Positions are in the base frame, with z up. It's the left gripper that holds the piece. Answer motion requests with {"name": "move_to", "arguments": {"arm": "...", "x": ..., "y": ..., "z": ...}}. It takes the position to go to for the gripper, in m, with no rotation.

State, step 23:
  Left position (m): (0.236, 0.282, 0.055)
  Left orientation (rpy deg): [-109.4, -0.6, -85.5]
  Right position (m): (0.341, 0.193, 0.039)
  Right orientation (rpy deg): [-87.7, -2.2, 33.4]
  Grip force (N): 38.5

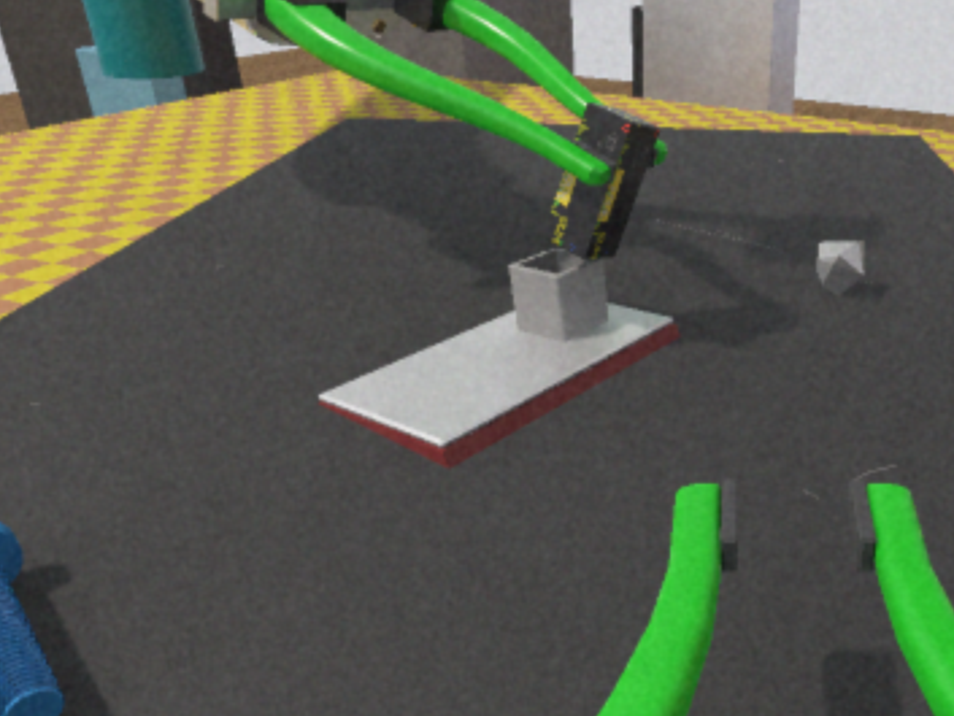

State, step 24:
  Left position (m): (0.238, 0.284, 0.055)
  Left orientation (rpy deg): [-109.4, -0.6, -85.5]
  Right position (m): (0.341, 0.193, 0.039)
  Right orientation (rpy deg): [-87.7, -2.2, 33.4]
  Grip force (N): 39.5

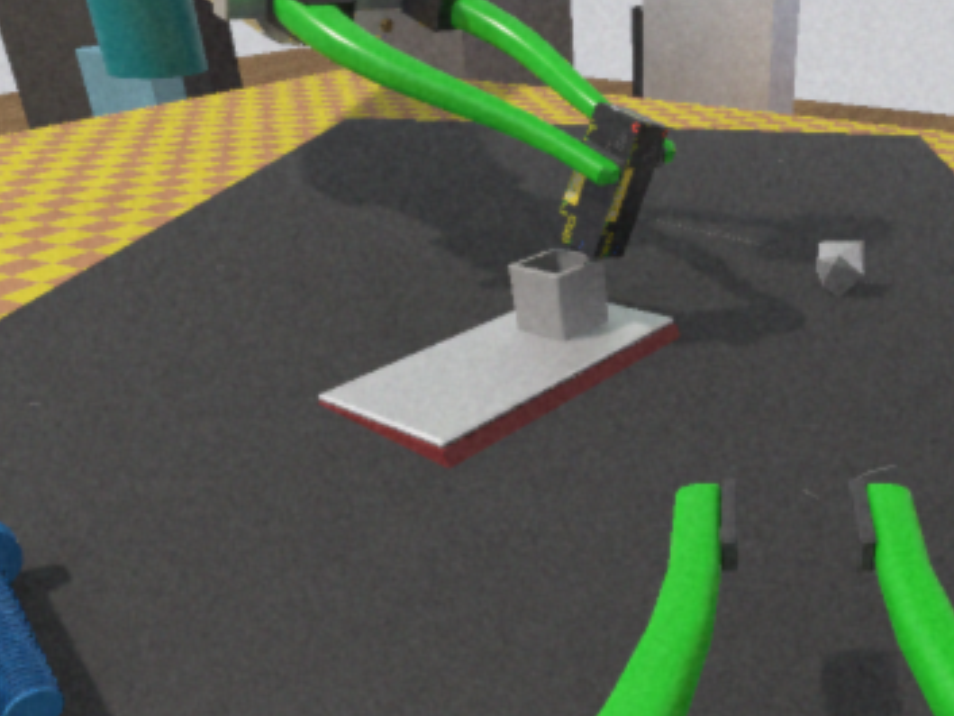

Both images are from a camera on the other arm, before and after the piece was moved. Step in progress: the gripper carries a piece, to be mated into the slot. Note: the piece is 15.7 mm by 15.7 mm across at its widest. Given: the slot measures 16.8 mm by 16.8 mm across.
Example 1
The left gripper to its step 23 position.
{"name": "move_to", "arguments": {"arm": "left", "x": 0.236, "y": 0.282, "z": 0.055}}

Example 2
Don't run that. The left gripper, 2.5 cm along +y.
{"name": "move_to", "arguments": {"arm": "left", "x": 0.238, "y": 0.309, "z": 0.055}}
